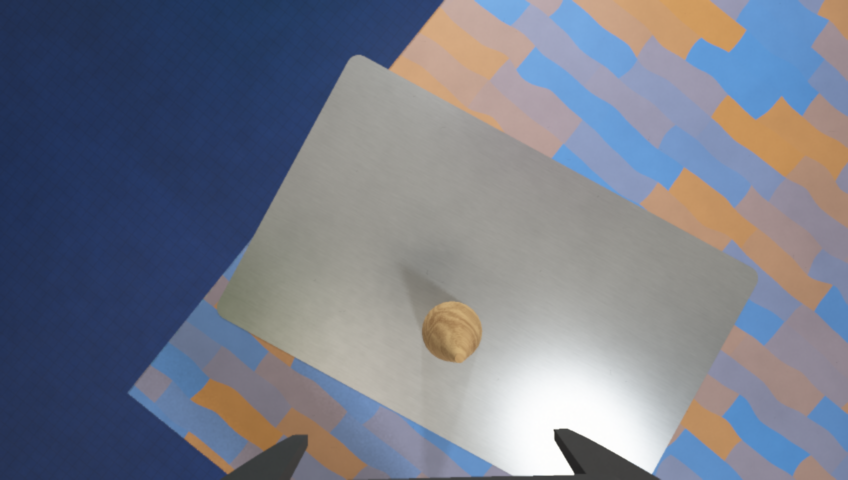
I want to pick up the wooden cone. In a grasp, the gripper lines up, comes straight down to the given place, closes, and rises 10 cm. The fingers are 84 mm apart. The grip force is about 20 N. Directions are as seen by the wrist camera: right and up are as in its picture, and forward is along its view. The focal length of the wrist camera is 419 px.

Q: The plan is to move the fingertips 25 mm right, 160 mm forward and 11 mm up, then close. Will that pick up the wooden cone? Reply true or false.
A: false
